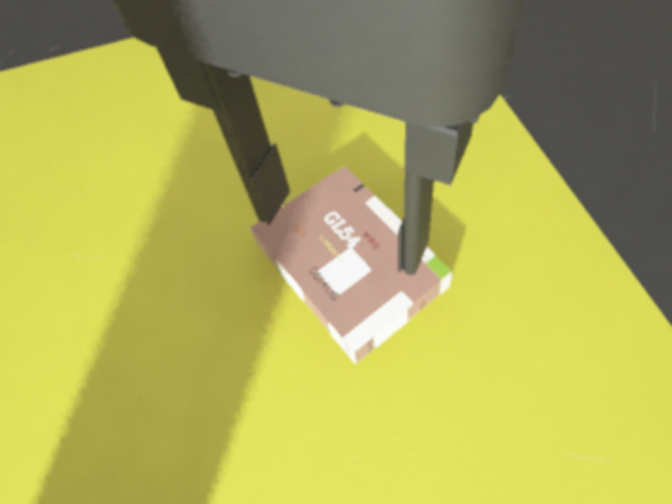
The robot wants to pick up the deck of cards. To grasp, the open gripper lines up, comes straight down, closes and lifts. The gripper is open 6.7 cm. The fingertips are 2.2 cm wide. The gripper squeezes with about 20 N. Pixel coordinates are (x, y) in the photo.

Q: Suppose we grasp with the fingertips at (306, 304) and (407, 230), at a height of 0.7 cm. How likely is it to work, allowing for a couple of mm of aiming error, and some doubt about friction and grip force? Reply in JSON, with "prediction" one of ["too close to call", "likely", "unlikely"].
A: {"prediction": "too close to call"}
